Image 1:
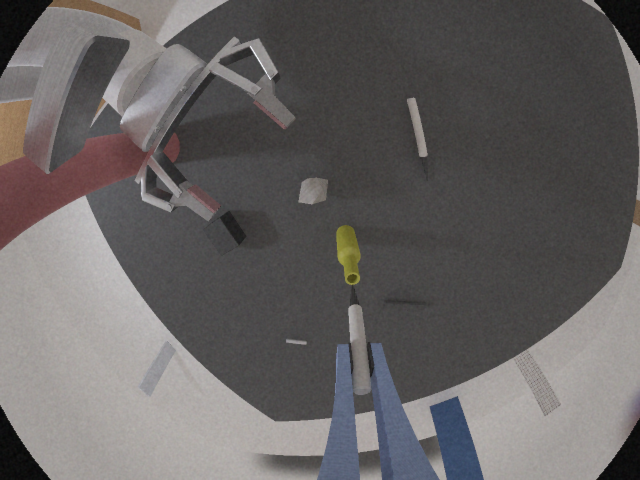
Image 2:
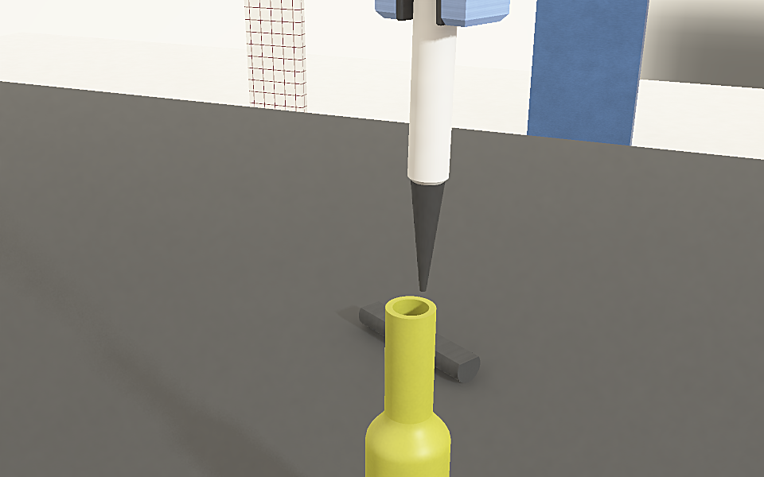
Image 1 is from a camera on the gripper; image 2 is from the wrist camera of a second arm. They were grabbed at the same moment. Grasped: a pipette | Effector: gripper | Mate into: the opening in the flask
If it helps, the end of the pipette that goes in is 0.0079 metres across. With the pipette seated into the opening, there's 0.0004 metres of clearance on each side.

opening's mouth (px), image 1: (352, 278)
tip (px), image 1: (352, 285)
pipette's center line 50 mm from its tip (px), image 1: (357, 332)
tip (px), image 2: (422, 290)
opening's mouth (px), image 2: (410, 307)
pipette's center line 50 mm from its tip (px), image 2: (432, 82)
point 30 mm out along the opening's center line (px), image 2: (413, 187)
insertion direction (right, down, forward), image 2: [-0.01, 0.92, 0.38]
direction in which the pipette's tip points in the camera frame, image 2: [-0.02, 0.92, 0.39]
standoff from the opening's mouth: 3.0 mm
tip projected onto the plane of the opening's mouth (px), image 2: (422, 301)
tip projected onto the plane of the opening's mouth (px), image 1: (352, 283)
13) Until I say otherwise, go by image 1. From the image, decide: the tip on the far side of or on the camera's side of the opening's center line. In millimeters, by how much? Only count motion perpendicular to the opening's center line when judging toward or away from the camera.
far side, 4.2 mm
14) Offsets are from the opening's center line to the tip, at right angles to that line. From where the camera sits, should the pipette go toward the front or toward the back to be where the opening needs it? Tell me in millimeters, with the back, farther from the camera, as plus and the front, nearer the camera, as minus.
-4.2 mm
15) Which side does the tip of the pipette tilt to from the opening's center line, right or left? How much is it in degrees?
right, 1 degree
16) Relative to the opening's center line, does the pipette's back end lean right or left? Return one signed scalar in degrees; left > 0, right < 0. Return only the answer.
1
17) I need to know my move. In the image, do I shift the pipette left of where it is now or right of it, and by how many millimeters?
Right of it, 0.7 mm
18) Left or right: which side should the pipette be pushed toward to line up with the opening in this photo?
right
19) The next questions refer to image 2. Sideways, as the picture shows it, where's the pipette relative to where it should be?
Too far right
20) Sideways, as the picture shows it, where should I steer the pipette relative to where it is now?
Further left
